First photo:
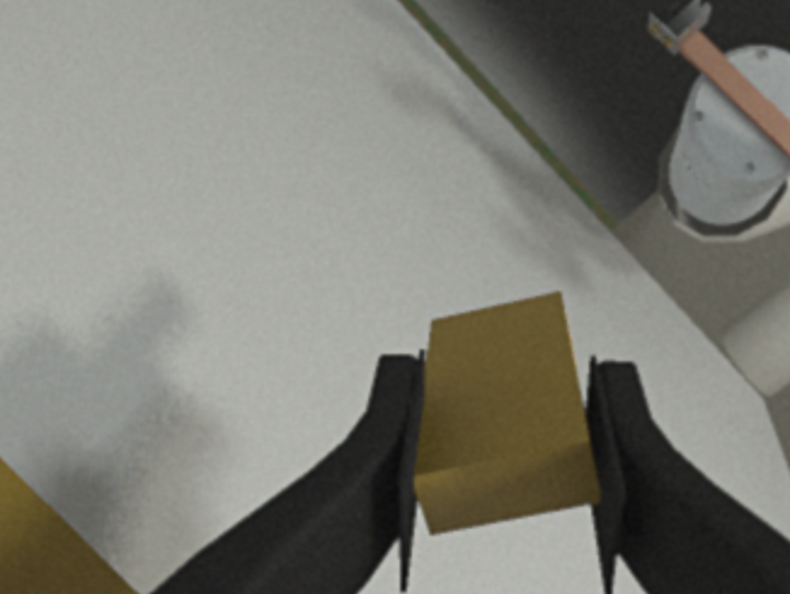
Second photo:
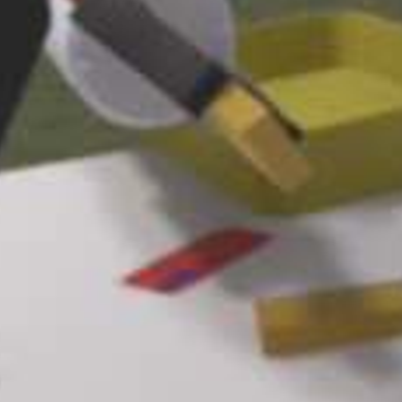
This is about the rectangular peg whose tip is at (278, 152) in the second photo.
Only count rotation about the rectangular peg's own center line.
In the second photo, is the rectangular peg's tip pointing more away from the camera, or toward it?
Toward
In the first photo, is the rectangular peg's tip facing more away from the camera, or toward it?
Away
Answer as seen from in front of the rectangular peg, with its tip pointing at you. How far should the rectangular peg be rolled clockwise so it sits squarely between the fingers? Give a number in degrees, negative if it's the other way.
-15
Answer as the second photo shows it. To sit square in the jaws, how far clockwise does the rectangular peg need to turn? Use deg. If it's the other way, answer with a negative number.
-15
